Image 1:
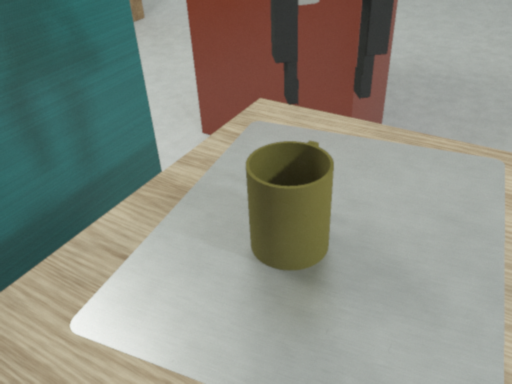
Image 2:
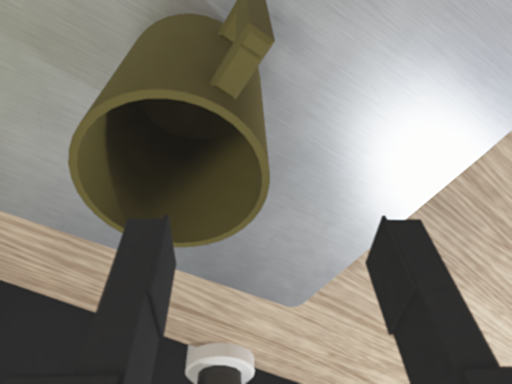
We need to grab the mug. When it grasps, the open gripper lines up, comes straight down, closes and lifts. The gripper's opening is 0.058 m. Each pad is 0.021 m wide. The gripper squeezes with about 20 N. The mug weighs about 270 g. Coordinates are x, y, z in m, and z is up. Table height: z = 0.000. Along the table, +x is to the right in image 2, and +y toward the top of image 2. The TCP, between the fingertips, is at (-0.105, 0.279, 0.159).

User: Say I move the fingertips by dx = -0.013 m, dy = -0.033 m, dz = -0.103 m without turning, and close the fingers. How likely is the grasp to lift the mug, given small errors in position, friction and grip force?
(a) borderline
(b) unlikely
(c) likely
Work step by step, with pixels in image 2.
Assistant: Open fingertips: (184, 144) and (287, 145)
Their height above the table: 0.056 m
Way in: clear.
The fingers overlap it by 0.048 m from their tips.
Width at the pads: 0.010 m
Once gripped, the pads press on it about 10° from head-on.
Weight: about 270 g
Center of mass: (192, 108), 0.040 m horizontally from the middle of where it's gripped
The pads can hold that.
Answer: c

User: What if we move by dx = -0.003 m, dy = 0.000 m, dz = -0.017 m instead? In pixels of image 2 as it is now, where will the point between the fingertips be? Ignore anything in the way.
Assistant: (261, 202)

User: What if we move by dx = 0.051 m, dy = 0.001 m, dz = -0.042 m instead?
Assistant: (400, 154)

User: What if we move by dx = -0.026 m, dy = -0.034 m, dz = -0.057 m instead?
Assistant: (207, 200)

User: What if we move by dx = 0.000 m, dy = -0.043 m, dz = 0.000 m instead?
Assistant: (270, 320)
